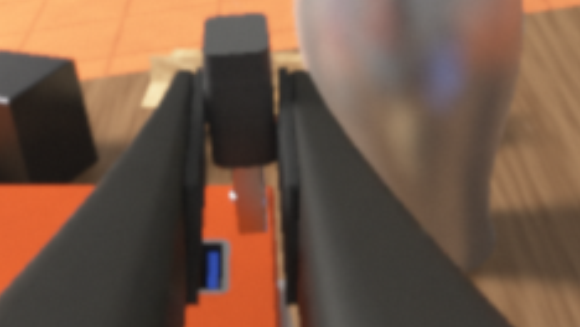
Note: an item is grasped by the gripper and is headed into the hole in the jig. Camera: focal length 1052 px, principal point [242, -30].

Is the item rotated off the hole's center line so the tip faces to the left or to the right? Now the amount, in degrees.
right, 5°

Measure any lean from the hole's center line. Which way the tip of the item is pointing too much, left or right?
It points too much to the right.

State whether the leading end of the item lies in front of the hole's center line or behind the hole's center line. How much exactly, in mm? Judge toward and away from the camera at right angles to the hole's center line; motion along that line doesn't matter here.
in front, 0.5 mm
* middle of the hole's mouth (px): [207, 265]
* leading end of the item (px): [252, 212]
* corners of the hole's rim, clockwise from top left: [194, 243], [223, 243], [222, 289], [190, 289]
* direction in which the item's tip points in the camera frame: [0.09, 0.94, 0.33]
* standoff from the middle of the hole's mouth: 9.8 mm
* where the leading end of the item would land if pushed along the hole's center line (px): [252, 267]
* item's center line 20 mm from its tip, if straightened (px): [252, 95]
